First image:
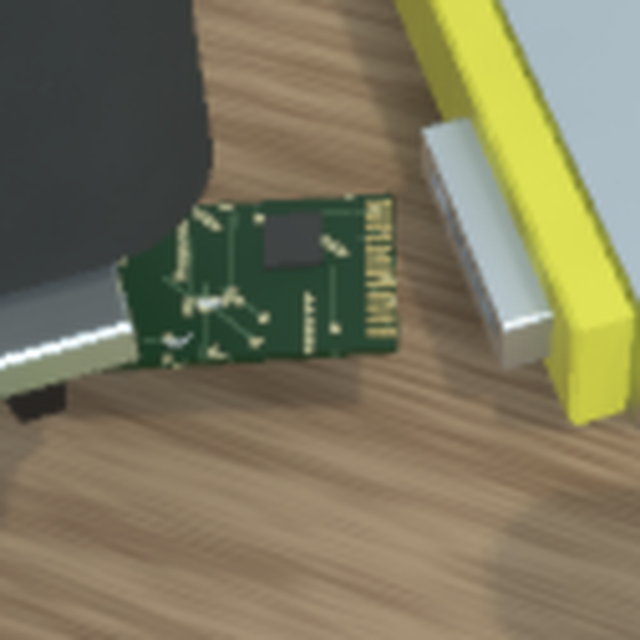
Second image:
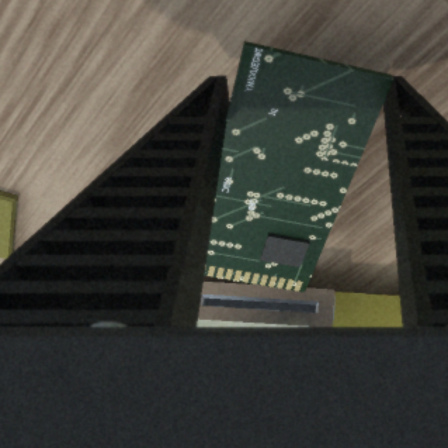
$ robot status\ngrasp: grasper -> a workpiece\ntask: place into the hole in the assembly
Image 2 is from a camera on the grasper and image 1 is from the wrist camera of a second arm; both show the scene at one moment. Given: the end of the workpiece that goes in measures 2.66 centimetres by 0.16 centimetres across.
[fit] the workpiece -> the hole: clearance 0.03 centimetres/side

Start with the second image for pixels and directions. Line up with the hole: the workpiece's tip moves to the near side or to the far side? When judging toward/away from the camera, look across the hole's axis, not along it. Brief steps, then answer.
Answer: The second image: tip at (248,280), hole at (259,303)
The first image: tip at (395,270), hole at (461,246)
Let g be the gap along the axis, d the offset away from the second image's camera, and s the offset to the right in the second image
s ≈ -2.0 mm
In the second image it looks 5.3 mm out along the axis: 0.58 g + 0.81 d + 0.01 s = 5.3
In the first image it looks 9.6 mm out along the axis: 0.98 g + 0.12 d + 0.13 s = 9.6
Solving: g = 10.1 mm, d = -0.7 mm
Final answer: Far side
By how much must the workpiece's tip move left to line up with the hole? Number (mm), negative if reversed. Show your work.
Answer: Tip at (248,280), hole at (259,303)
Gap along the axis ≈ 10.2 mm
Pushed straight in, it lands at (251,307)
Its miss has a component of 8.3 px left
Scale that way ≈ 4.23 px/mm
Offset = 8.3 / 4.23 = 2.0 mm
Final answer: -2.0
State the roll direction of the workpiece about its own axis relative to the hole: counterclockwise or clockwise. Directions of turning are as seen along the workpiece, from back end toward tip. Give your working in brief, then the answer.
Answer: Across its tip, its midline runs from (189,270) to (304,290)
Matched to the hole, that would run from (190,267) to (304,293)
So it's rolled about 4° counterclockwise
Final answer: Counterclockwise
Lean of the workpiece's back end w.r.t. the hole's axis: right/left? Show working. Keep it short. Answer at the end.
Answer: Tip at (248,280)
50 mm back along its center line: (301,116)
If it were straight, that would be at (228,109)
The difference has a component of 72.1 px right
At about 5.48 px/mm, that's 72.1 / 5.48 = 13.2 mm
Its back end leans asin(13.2 / 50) = 15° that way, so its tip points left
Final answer: Right
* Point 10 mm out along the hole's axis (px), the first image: (393,265)
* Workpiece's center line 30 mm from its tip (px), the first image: (179,284)
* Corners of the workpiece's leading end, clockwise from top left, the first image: (392,192), (393,200), (399,353), (398,346)
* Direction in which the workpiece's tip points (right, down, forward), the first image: [1.00, -0.06, 0.01]
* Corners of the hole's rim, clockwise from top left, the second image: (203,296), (316,303), (315,310), (202,303)
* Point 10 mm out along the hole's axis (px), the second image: (256,277)
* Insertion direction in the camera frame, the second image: [0.00, 0.77, 0.64]
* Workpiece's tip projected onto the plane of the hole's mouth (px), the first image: (465,251)
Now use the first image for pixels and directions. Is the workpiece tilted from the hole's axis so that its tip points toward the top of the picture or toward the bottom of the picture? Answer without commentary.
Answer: Down
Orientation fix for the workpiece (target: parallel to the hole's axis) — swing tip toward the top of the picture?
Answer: Yes
